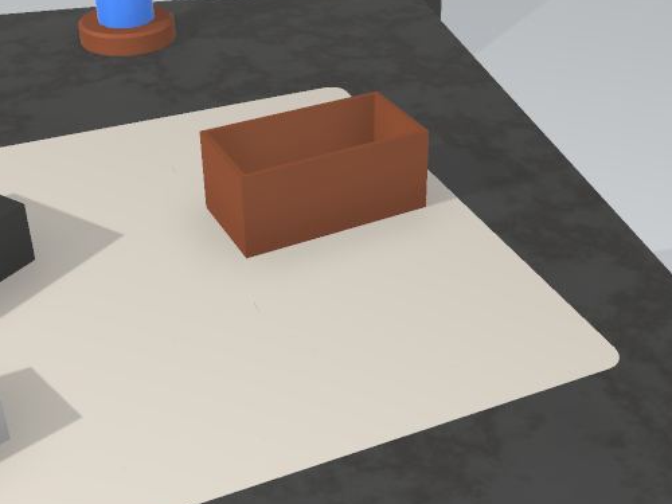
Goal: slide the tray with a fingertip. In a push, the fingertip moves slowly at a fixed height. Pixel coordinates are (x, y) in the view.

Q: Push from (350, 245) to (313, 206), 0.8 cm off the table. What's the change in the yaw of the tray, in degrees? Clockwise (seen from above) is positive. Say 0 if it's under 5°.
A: 14
